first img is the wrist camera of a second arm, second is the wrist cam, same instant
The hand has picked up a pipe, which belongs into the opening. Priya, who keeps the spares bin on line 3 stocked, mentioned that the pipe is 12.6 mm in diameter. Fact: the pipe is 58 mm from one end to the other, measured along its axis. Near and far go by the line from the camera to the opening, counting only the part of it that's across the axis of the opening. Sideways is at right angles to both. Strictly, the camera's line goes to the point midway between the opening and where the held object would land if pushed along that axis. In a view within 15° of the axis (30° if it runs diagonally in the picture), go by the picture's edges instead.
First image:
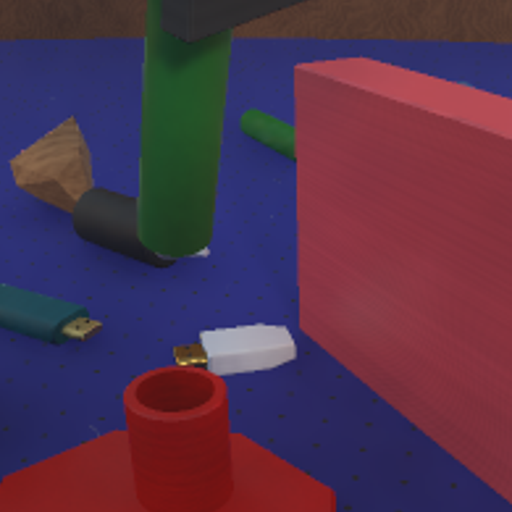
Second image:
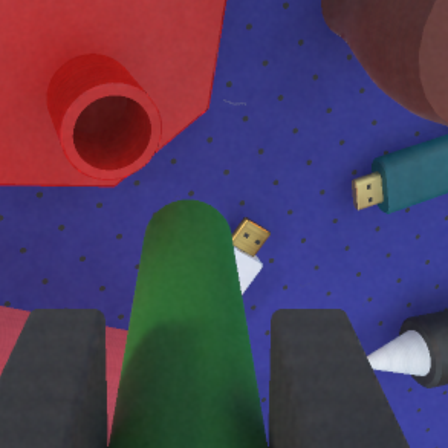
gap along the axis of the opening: 25.0 mm
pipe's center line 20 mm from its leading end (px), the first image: [181, 132]
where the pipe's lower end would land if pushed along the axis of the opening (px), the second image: [145, 172]
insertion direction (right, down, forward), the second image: [-0.30, -0.30, 0.91]
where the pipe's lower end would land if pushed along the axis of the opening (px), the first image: [184, 362]
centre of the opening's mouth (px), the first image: [175, 390]
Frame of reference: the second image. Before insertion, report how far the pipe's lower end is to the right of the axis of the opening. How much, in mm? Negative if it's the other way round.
1.3
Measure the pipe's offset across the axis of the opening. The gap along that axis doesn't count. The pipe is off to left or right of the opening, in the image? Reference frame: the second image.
Right
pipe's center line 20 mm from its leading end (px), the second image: [188, 308]
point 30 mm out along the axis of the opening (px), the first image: [161, 225]
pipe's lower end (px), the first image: [174, 232]
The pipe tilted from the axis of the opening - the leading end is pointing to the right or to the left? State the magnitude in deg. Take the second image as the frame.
11.6° right
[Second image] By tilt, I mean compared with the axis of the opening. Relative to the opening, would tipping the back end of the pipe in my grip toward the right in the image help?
Yes
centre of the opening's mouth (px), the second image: [112, 133]
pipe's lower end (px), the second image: [188, 241]
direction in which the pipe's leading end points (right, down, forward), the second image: [0.00, -0.18, 0.98]
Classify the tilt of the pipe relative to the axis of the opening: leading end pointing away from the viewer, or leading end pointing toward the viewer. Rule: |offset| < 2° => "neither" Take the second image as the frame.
away
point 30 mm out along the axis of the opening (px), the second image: [158, 212]
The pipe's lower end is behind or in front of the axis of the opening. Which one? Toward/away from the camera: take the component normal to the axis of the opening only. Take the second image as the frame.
behind
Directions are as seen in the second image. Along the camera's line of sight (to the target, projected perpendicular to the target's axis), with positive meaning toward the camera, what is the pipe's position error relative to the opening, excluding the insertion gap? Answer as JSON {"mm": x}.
{"mm": -9.7}
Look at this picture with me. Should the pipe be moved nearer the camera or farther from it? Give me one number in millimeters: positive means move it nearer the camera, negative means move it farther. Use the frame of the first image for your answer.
+9.6 mm
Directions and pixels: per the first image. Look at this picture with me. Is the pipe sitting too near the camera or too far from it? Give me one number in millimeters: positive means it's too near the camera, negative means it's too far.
-9.6 mm
